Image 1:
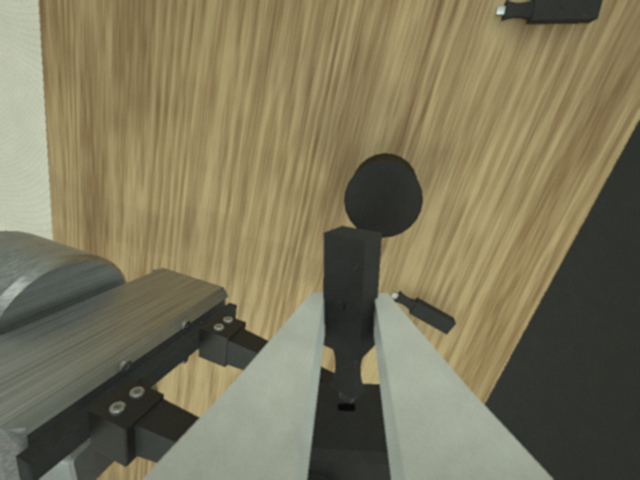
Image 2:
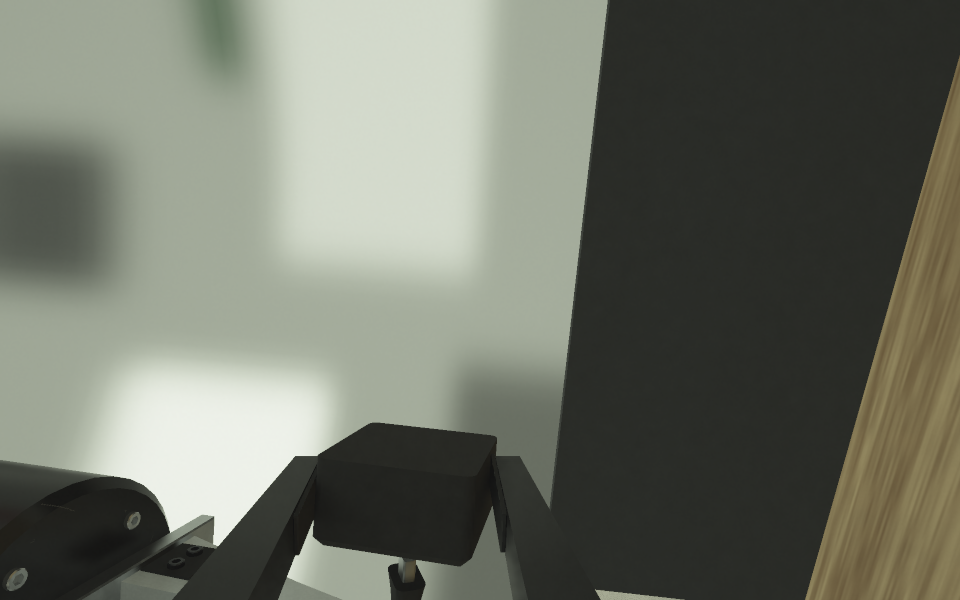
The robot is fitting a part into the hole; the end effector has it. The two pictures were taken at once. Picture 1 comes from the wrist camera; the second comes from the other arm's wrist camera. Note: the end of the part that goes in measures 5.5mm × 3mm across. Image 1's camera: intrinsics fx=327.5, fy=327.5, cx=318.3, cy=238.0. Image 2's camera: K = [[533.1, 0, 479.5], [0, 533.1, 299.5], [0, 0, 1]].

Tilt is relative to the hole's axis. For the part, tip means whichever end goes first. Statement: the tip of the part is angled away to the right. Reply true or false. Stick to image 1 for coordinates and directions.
false

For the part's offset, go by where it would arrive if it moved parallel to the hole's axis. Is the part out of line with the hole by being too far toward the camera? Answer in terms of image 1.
Yes

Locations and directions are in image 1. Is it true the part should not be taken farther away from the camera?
No

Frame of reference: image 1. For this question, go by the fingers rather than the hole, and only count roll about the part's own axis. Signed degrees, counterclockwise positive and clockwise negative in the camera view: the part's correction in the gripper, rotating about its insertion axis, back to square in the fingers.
32°

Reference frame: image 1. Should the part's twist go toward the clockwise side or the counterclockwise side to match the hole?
counterclockwise

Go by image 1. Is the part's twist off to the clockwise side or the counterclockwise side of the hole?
clockwise
